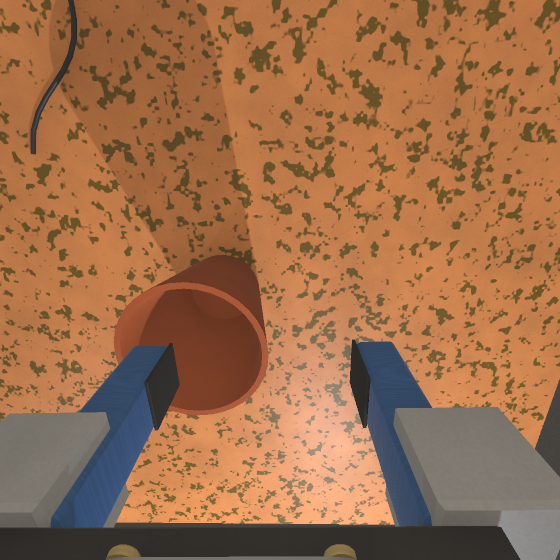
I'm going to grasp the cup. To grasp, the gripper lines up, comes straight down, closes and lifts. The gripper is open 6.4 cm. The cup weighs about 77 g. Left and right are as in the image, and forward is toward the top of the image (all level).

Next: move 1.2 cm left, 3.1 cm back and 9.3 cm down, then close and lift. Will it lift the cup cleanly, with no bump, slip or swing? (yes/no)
yes

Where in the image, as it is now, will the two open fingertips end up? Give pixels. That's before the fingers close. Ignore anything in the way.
(209, 320) and (303, 318)

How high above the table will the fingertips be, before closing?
5.5 cm
